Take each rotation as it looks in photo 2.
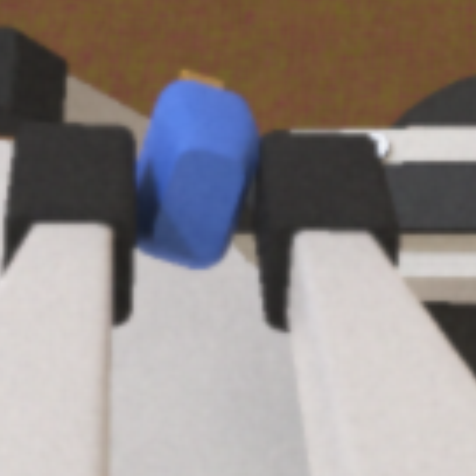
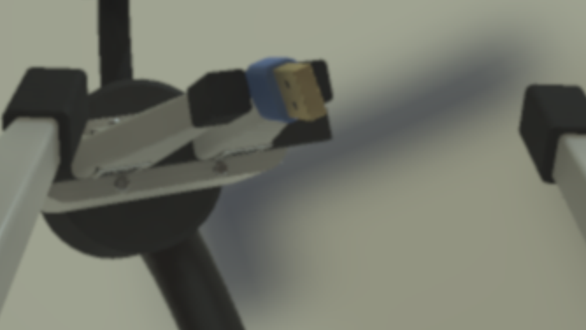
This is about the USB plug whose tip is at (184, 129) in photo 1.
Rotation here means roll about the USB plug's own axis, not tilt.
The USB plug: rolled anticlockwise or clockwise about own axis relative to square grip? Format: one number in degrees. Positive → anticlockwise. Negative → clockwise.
+16
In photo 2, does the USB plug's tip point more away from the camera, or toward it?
toward
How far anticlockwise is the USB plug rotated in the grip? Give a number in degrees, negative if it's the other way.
+16
